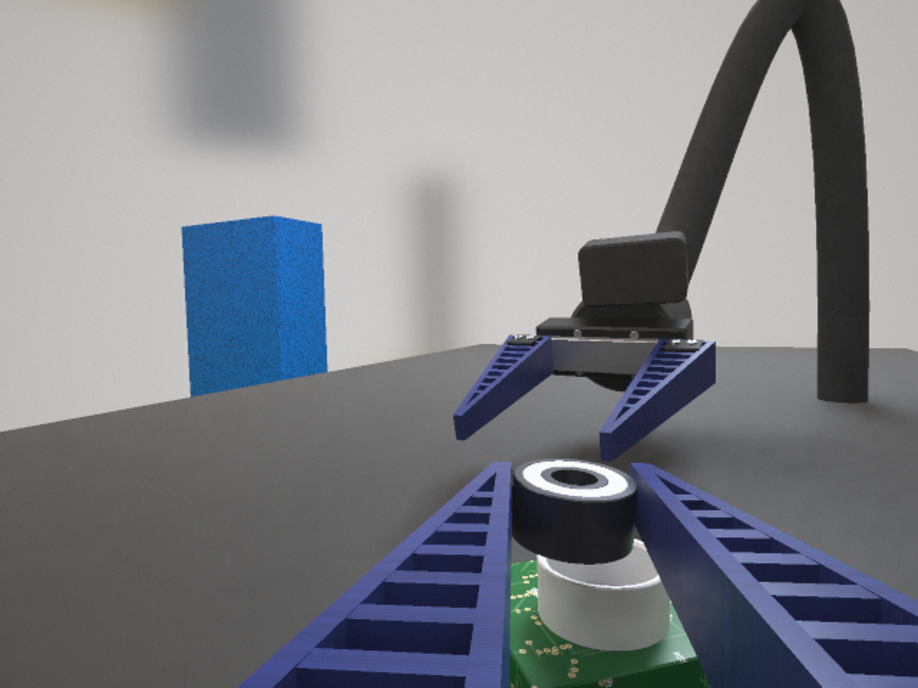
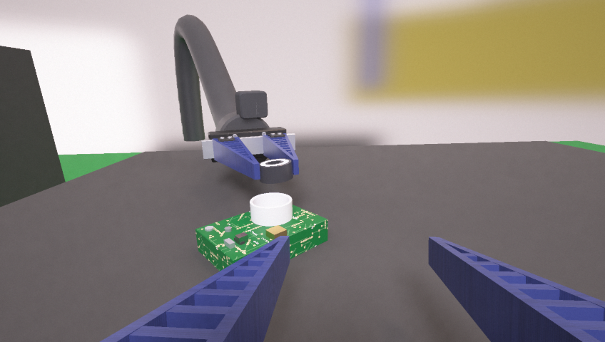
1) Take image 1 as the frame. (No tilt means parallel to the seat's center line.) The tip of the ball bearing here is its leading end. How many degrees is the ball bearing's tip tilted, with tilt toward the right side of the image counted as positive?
-4.1°
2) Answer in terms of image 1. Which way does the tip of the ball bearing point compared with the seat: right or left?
Left
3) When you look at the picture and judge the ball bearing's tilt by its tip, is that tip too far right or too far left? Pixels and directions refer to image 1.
The tip is too far left.
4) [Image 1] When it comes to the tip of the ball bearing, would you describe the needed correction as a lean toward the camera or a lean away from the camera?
Toward
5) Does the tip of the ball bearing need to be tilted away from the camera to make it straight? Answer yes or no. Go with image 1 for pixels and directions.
no
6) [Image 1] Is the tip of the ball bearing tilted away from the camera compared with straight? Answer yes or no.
yes
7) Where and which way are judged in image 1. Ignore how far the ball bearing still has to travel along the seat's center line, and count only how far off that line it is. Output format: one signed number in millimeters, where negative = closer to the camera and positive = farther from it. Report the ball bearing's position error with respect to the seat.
-15.6
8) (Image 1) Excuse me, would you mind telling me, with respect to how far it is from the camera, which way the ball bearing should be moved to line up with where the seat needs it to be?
Farther from the camera
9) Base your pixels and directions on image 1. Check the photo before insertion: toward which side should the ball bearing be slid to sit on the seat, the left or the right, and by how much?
The right, 7.3 mm
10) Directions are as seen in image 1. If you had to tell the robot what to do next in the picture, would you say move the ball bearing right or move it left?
I'd say move it right.
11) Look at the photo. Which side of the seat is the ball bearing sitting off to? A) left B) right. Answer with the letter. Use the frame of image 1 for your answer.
A
